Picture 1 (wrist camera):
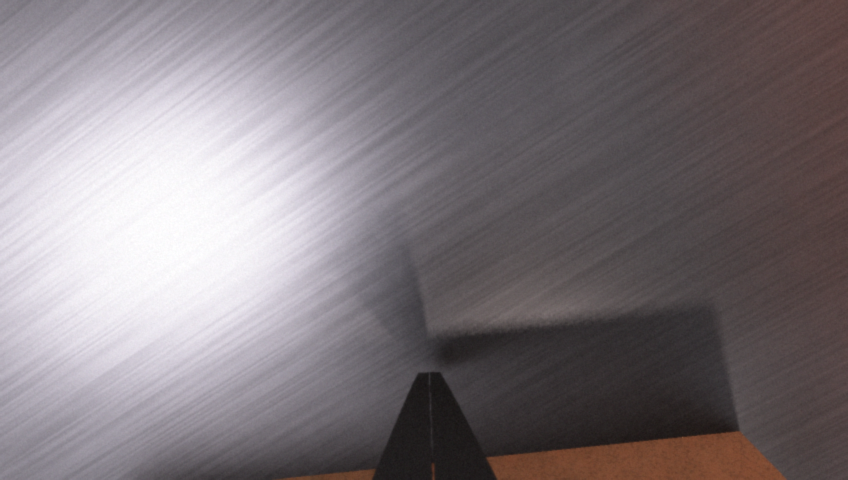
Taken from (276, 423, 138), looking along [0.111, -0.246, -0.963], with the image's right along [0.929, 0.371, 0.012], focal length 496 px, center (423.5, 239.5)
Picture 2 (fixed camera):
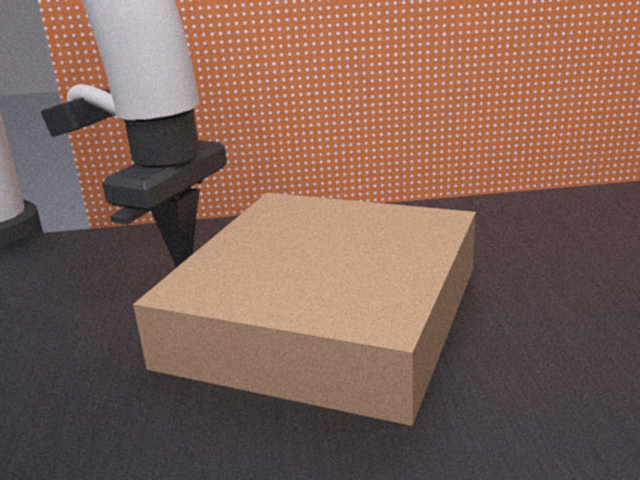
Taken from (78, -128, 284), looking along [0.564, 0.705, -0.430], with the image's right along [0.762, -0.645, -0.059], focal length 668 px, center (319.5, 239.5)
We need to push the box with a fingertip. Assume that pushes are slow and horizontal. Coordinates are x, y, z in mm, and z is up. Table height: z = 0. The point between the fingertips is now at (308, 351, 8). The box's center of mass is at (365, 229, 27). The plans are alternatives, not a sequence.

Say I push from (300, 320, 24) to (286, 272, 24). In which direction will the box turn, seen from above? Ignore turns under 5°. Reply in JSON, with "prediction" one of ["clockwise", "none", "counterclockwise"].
{"prediction": "counterclockwise"}

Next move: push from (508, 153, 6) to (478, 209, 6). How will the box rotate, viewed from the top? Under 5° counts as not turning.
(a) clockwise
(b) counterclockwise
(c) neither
b

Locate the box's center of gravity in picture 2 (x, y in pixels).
(324, 284)

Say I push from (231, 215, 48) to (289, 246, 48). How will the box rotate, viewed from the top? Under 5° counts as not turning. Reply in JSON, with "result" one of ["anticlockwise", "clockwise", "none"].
{"result": "clockwise"}

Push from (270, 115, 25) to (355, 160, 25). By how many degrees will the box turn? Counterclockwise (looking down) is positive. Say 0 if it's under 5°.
15

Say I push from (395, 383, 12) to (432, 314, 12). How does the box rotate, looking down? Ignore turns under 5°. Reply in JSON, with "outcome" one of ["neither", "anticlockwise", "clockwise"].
{"outcome": "clockwise"}

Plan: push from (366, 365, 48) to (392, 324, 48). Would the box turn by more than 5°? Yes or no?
Yes

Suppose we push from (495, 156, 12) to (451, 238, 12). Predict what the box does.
It slides, and turns counterclockwise by about 20° (seen from above).

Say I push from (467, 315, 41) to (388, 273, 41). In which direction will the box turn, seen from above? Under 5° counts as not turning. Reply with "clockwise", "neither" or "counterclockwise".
counterclockwise

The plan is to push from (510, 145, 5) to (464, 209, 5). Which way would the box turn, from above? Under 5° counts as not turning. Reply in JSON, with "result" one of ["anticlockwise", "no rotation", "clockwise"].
{"result": "anticlockwise"}
